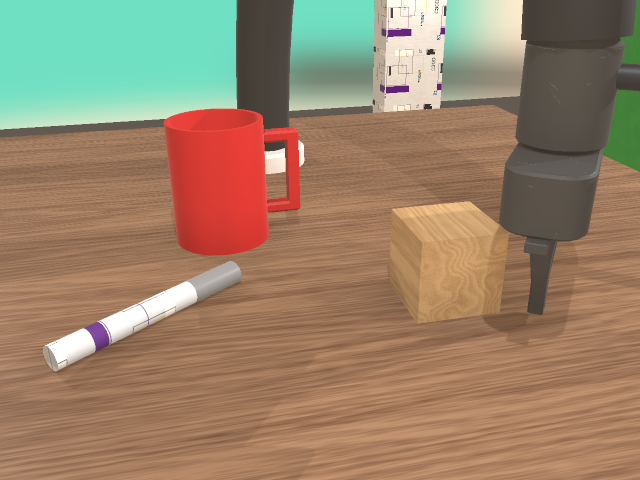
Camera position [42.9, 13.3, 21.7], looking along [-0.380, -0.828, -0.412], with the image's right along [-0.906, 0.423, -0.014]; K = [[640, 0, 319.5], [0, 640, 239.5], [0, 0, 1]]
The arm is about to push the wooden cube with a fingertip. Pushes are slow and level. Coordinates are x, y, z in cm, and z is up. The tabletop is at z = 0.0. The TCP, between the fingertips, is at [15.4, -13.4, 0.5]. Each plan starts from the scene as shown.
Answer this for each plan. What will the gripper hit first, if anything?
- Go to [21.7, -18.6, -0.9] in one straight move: The wooden cube
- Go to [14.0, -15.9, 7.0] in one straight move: Nothing
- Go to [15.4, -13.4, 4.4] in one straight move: Nothing
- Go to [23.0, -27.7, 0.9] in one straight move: The wooden cube
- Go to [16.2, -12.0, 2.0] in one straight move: Nothing
